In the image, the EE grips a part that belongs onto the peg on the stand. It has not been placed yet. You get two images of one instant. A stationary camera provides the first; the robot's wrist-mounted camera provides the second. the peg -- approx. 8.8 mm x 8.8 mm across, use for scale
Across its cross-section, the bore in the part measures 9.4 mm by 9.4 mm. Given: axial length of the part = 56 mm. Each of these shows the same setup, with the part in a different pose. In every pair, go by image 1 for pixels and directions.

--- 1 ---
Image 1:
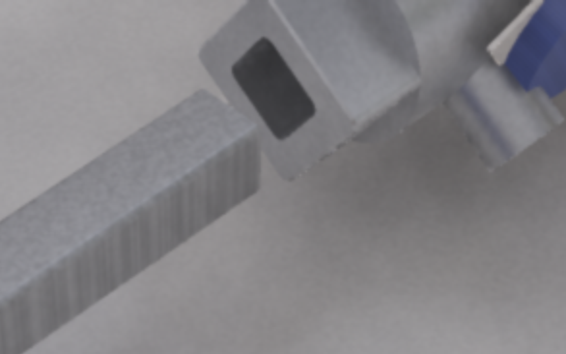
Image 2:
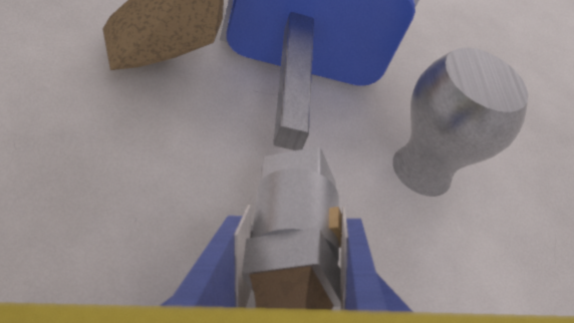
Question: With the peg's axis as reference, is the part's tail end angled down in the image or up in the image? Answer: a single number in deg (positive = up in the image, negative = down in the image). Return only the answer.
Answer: 0
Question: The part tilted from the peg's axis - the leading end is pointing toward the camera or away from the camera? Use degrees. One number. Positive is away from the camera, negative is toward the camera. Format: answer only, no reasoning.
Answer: 0
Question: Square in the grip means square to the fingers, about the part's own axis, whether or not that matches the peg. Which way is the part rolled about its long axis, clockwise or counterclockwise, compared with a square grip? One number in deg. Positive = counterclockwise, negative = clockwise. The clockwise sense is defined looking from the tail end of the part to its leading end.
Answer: 17
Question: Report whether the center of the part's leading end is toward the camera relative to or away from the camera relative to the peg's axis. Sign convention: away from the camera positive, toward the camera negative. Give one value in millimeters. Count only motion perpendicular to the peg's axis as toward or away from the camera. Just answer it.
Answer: 3.5
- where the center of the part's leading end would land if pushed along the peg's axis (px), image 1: (204, 135)

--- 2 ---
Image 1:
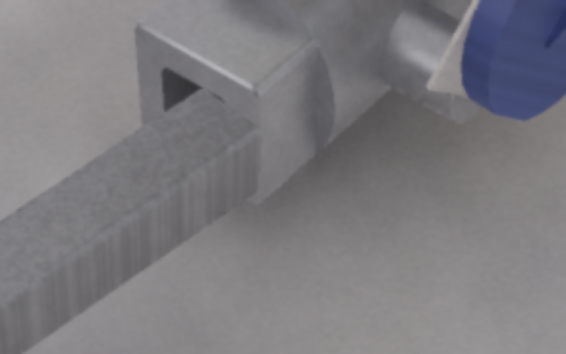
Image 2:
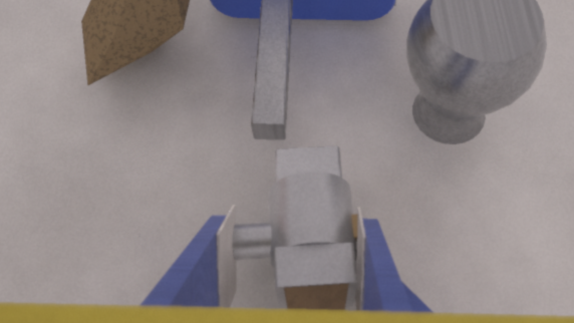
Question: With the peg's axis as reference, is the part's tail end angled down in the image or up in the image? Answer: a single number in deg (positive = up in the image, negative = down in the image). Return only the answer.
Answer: 6
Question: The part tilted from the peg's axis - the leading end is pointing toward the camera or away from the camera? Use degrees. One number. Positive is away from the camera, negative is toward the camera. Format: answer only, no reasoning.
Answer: -1
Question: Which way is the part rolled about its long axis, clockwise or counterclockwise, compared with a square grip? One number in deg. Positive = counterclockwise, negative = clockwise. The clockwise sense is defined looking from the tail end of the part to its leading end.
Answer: 0
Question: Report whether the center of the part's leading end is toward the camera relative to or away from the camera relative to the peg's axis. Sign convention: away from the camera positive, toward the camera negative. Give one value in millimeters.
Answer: 12.0
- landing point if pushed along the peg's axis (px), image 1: (158, 141)

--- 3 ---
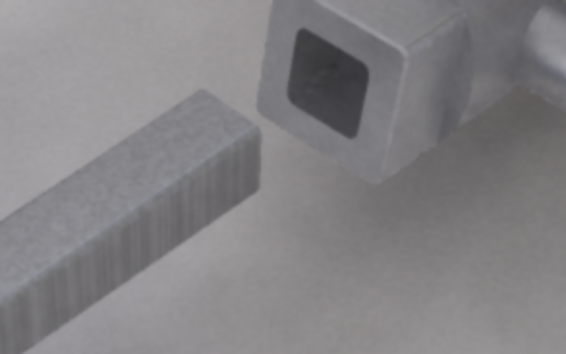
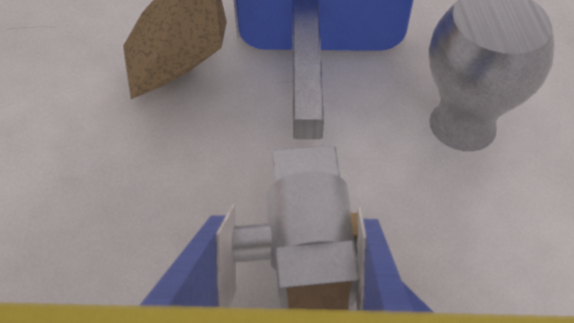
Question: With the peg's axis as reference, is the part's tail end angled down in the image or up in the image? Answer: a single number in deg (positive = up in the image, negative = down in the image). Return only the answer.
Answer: 0
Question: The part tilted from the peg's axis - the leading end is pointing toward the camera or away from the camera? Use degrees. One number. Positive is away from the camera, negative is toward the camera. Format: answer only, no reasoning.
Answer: -8
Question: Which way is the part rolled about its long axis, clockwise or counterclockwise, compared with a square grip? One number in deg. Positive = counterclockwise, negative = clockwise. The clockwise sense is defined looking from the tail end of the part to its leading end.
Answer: -1
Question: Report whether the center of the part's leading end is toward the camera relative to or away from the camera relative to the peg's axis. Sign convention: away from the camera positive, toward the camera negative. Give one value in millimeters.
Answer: -1.2
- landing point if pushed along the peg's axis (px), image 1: (239, 143)
